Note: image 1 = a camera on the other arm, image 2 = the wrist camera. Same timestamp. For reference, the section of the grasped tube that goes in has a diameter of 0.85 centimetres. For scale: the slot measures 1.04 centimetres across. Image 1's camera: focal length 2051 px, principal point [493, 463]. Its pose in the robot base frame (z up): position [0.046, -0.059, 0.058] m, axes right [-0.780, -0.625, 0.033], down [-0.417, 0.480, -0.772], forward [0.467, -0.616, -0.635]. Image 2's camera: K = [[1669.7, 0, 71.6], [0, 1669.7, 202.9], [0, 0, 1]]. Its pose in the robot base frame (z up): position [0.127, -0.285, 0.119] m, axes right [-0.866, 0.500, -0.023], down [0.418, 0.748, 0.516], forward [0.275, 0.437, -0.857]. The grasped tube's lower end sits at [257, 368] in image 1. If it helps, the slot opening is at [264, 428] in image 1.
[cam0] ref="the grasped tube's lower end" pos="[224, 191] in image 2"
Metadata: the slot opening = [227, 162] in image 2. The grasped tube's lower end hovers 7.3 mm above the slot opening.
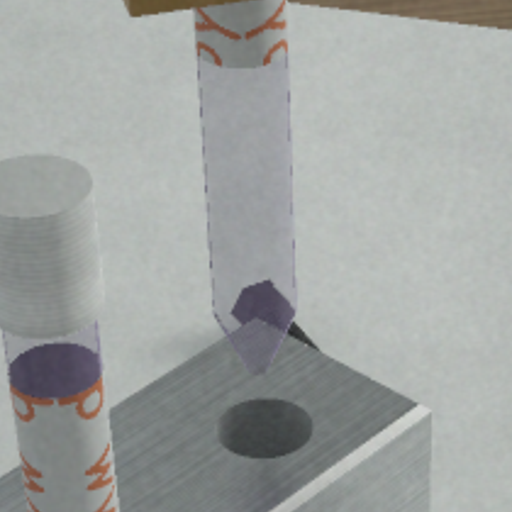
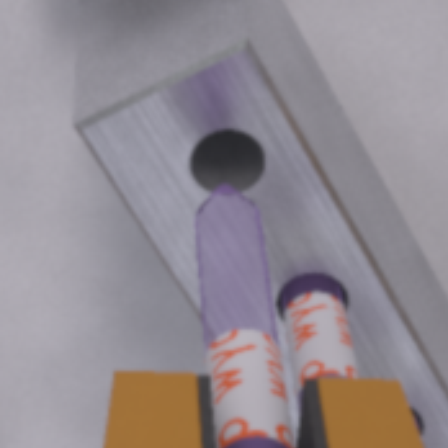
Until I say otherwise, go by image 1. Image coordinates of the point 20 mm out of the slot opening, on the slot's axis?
[256, 271]

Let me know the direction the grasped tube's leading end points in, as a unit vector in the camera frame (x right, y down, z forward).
[-0.03, 0.77, 0.64]

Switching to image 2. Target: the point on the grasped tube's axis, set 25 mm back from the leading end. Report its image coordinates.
[236, 298]

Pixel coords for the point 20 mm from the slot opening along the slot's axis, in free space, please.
[236, 241]

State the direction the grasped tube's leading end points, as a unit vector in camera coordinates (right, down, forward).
[0.02, -0.52, 0.86]

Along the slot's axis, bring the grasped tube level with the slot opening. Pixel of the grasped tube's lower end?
[221, 163]

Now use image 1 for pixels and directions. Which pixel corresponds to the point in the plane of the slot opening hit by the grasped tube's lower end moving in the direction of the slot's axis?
[260, 423]

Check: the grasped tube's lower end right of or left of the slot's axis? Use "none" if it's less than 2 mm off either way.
none

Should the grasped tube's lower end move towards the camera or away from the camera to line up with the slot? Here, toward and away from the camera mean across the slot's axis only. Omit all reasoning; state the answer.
towards

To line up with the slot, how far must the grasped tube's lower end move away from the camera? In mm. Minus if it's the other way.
-0.7
